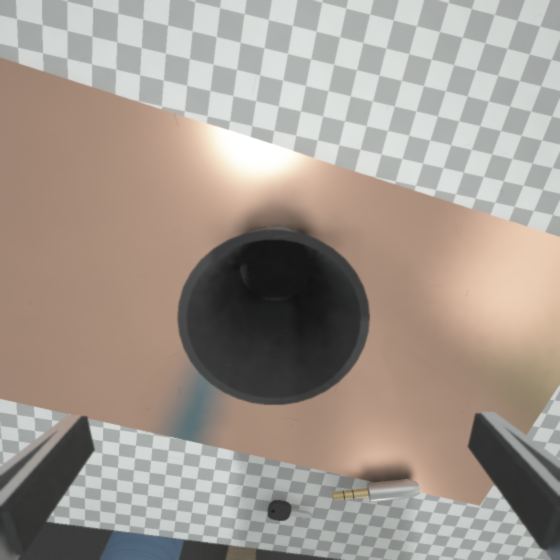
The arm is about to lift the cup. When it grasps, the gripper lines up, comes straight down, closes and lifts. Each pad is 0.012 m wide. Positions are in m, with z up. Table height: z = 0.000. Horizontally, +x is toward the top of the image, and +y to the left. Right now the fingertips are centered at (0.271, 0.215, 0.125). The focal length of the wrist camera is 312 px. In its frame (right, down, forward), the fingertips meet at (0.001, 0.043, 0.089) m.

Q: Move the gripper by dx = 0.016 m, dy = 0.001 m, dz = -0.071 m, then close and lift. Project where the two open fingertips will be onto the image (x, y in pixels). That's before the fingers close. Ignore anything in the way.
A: (166, 293) and (389, 292)

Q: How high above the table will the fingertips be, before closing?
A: 0.054 m

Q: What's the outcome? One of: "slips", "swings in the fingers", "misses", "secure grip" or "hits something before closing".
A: secure grip
